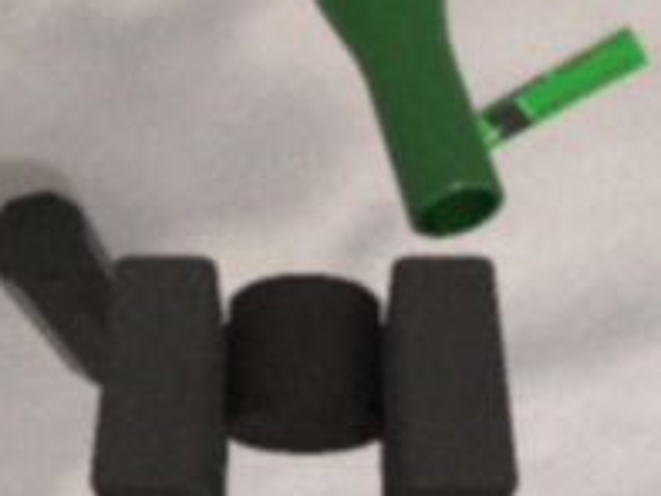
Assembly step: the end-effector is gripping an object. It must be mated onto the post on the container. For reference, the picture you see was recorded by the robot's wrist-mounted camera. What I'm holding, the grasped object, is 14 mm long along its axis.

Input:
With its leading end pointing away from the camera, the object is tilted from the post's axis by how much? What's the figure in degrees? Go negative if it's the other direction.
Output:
0
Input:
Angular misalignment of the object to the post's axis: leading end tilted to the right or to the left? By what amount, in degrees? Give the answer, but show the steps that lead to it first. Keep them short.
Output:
Leading end at [304, 305]
10 mm back along its center line: [304, 398]
If it were straight, that would be at [327, 394]
The difference has a component of 23.7 px to the left
At about 10.18 px/mm, that's 23.7 / 10.18 = 2.3 mm
Its back end leans asin(2.3 / 10) = 13° that way, so its leading end points to the right
=> right, 13°
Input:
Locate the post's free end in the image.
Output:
[457, 212]
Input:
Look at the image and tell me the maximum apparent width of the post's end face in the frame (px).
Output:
101 px
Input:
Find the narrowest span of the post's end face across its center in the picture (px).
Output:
48 px
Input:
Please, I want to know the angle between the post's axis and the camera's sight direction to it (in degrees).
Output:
61°
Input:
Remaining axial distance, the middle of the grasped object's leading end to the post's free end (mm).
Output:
4.6 mm
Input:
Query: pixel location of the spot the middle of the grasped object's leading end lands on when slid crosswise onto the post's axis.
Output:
[470, 251]
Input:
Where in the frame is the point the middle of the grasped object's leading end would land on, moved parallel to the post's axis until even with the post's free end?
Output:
[295, 266]
